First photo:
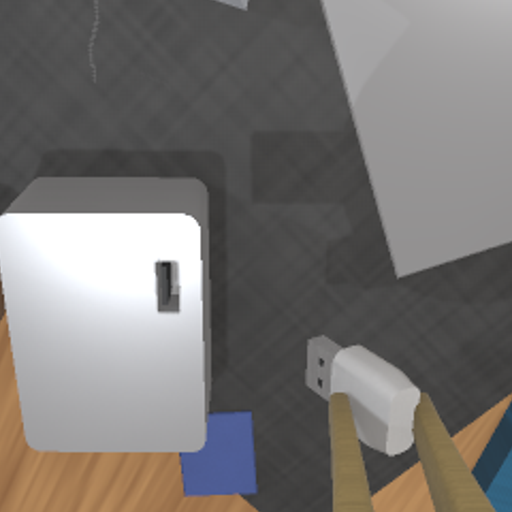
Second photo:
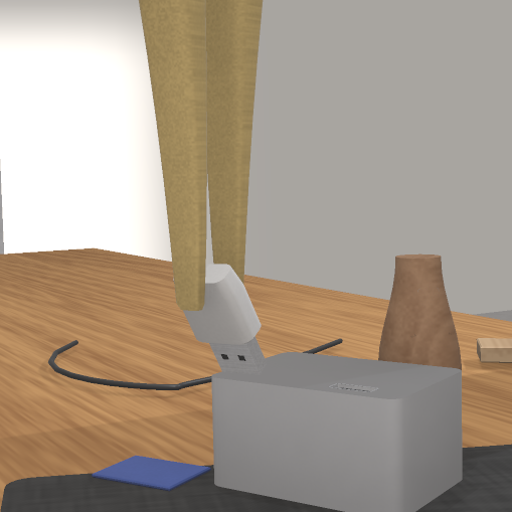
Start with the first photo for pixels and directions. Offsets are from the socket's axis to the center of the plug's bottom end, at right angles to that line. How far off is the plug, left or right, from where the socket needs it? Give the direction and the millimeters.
34.7 mm right
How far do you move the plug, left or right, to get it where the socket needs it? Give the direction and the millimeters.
34.7 mm left
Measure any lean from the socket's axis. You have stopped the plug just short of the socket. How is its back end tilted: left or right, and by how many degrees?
Right, 31.8°
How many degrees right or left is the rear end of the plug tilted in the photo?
31.8° right.
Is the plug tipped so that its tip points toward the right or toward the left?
Its tip points toward the left.
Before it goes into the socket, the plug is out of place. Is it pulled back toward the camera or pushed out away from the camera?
Pushed out
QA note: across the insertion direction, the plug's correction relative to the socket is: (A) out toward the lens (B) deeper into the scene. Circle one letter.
A
